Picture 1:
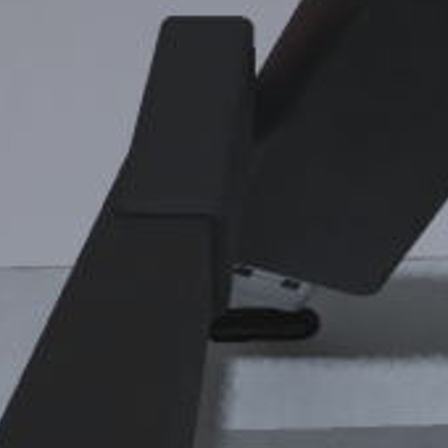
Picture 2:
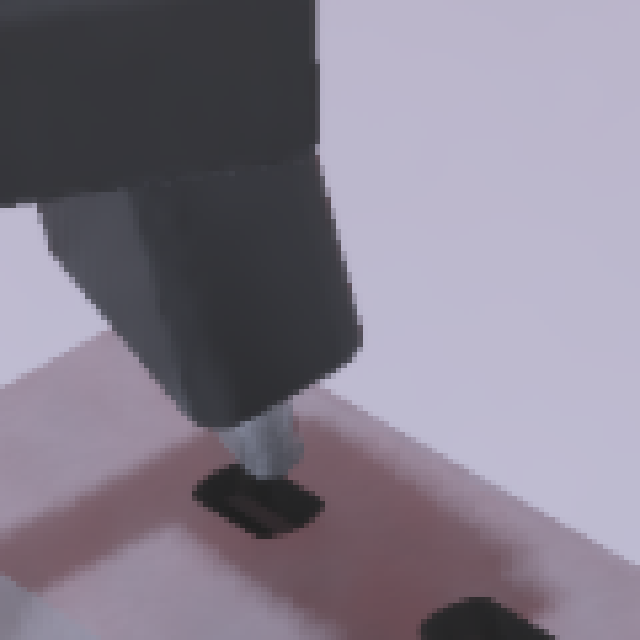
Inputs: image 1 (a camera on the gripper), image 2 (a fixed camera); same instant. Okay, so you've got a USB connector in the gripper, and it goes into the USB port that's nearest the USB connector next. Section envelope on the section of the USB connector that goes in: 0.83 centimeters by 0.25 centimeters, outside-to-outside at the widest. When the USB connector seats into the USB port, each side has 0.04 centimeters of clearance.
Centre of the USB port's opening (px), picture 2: [257, 499]
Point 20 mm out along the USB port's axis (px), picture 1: [245, 144]
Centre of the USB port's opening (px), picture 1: [260, 324]
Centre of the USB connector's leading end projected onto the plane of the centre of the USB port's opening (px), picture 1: [253, 317]

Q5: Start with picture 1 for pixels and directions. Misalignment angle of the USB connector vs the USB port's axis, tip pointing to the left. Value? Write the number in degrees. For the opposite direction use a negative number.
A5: 24
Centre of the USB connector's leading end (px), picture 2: [238, 416]

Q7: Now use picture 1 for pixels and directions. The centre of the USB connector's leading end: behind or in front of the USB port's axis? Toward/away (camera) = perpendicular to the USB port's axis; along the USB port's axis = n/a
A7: Behind

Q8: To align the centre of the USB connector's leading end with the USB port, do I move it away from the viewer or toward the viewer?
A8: Toward
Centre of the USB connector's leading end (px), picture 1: [251, 289]
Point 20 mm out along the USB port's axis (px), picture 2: [83, 64]
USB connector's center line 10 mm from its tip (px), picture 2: [192, 246]
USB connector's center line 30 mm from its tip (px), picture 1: [423, 31]
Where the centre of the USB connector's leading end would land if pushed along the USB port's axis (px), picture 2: [267, 488]

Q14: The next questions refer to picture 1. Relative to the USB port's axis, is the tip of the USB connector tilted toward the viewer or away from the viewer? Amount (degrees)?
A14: Away, 4 degrees

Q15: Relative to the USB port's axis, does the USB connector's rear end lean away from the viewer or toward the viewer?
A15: Toward
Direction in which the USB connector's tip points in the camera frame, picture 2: [0.26, 0.56, 0.79]
